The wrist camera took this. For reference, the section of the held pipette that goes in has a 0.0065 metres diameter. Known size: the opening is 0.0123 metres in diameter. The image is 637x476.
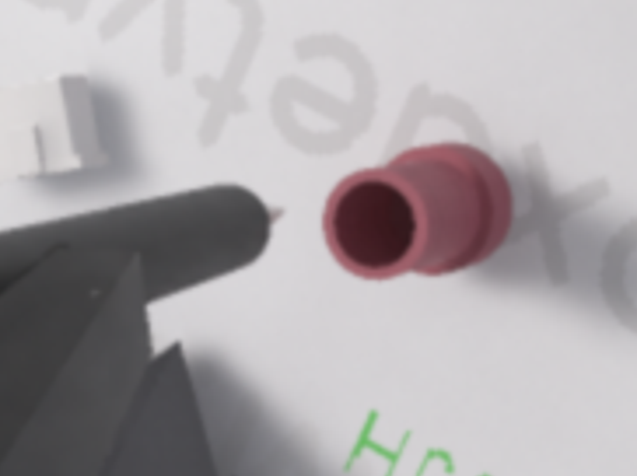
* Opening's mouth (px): (374, 224)
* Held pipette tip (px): (280, 211)
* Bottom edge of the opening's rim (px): (384, 268)
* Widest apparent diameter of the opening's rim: 89 px
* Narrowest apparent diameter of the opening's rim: 82 px
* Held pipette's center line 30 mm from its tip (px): (186, 239)
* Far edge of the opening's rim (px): (334, 233)
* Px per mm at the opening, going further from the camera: 6.7
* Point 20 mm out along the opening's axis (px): (300, 242)
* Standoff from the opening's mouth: 20.5 mm
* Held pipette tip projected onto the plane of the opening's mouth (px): (358, 195)
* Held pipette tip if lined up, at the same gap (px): (298, 243)
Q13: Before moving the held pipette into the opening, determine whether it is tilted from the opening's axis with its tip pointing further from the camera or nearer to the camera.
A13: Further
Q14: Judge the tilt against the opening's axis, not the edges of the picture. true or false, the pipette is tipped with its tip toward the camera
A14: false
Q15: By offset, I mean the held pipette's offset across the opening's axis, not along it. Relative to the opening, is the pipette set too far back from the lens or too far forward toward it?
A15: Too far back from the lens, 1.4 mm.
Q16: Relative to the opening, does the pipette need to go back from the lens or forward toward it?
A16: Forward toward the lens, 1.4 mm.
